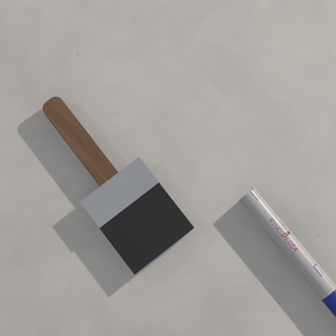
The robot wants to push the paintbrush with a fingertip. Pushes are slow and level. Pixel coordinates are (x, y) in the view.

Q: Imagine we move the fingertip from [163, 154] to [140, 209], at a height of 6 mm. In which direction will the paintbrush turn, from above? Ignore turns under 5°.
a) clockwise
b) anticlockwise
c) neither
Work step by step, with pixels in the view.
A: In the view, it goes mostly down.
The center of mass is at [117, 190].
The push's line passes right of the center of mass.
Pushing down, right of the center of mass, turns it clockwise.
Answer: a
